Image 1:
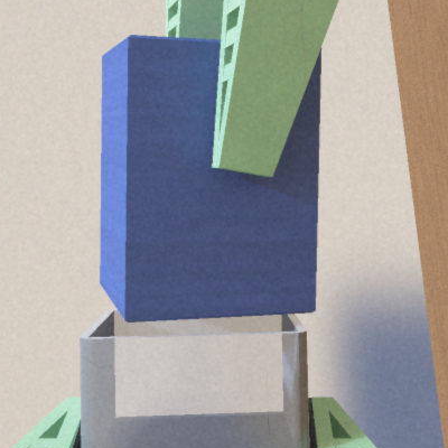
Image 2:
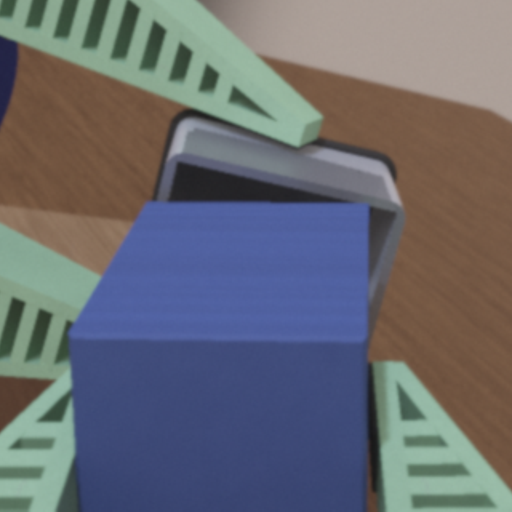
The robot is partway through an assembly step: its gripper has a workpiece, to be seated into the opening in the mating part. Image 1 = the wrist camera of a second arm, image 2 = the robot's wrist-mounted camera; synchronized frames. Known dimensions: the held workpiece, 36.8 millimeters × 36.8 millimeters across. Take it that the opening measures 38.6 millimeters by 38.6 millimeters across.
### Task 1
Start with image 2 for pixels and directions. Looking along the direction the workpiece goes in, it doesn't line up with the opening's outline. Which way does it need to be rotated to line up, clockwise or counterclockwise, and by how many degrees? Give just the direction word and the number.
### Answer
clockwise 15

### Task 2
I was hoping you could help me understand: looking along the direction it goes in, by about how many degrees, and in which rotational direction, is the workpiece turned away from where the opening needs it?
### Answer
15° counterclockwise

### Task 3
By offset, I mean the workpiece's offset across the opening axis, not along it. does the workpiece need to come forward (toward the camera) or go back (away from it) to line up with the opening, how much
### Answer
forward, 1 mm

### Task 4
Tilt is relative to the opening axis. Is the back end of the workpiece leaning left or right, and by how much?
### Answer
Left, 5°

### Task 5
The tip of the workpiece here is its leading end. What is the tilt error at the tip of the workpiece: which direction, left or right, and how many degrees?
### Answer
Right, 5°

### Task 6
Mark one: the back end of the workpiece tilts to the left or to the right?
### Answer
left
